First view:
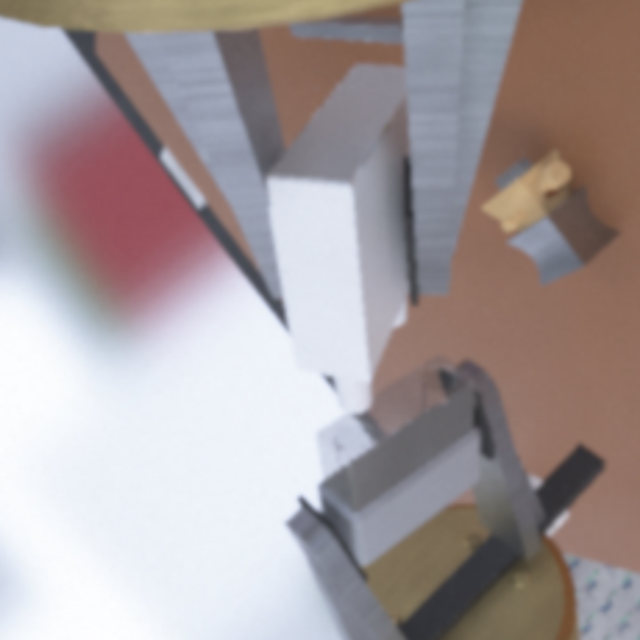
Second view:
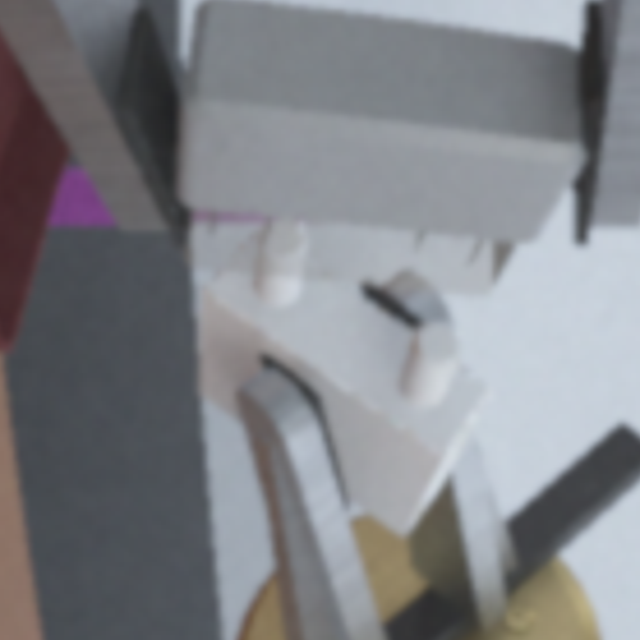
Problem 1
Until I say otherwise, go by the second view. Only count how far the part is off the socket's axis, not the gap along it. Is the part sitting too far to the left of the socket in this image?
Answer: No
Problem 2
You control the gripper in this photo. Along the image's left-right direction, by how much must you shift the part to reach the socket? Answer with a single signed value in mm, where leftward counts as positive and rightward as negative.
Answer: +3.6 mm
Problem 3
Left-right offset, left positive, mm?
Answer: -3.6 mm
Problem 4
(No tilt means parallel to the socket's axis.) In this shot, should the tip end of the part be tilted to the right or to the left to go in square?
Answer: It should be tilted to the right.
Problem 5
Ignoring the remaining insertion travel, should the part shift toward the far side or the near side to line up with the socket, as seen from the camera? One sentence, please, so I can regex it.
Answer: It should shift toward the near side.
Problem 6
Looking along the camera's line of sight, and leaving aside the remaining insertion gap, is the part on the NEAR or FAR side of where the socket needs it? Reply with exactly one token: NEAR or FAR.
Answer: FAR
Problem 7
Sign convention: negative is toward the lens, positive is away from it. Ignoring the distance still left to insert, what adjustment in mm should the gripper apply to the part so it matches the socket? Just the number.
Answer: -1.8
